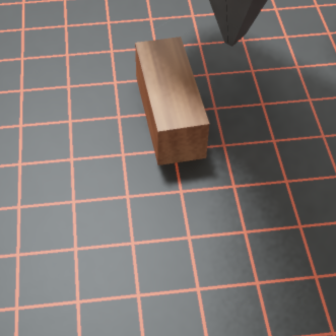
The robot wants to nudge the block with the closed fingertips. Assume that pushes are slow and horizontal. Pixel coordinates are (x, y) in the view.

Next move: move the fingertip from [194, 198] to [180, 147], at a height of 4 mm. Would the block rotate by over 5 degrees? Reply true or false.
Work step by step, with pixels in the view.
In the view, it goes mostly up.
The center of mass is at [169, 98]. Projected to the push's height, it's at [169, 109].
The push's line passes through the center of mass.
Pushing up, through the center of mass, slides it with almost no turn.
Answer: false
